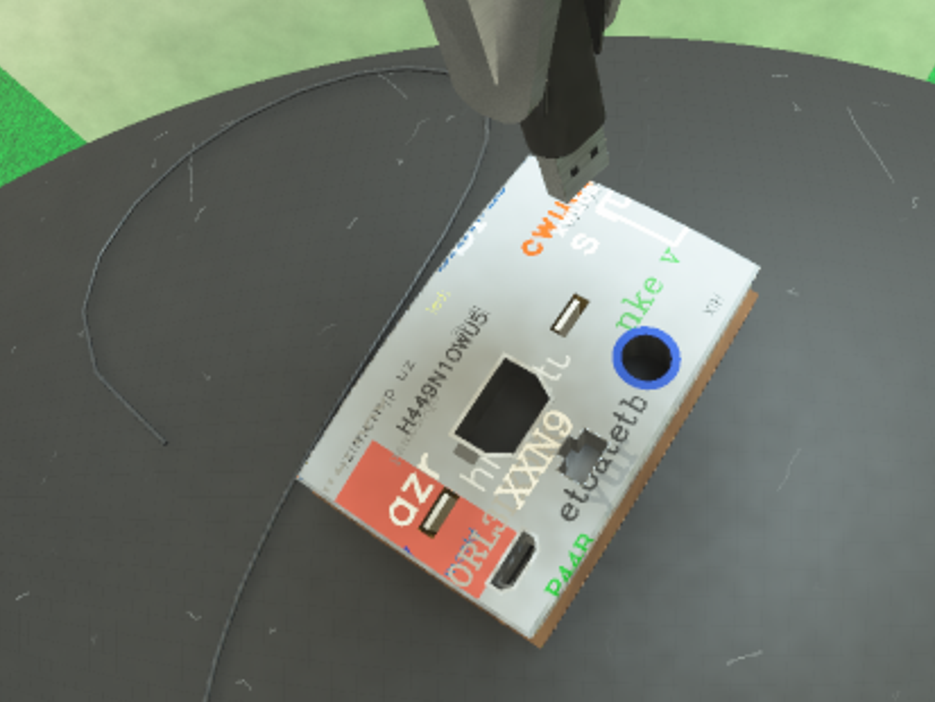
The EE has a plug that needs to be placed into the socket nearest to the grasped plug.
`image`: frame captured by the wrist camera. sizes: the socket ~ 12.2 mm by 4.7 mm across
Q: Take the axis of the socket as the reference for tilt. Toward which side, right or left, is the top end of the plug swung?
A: left
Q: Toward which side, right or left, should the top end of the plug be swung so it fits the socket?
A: right
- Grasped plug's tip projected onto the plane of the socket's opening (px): [586, 309]
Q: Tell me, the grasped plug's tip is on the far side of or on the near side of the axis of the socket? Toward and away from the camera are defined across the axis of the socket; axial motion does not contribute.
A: Far side
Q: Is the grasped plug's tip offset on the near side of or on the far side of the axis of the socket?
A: Far side
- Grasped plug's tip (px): [579, 178]
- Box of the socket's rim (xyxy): [549, 292, 590, 338]
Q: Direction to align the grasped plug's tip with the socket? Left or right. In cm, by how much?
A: Left, 0.42 cm
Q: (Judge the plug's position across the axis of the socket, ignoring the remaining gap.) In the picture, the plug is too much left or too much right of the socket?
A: Too much right
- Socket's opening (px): [570, 315]
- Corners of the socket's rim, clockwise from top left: [574, 292], [590, 301], [565, 338], [549, 329]
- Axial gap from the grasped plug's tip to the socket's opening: 5.35 cm
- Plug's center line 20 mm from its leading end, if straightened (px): [573, 99]
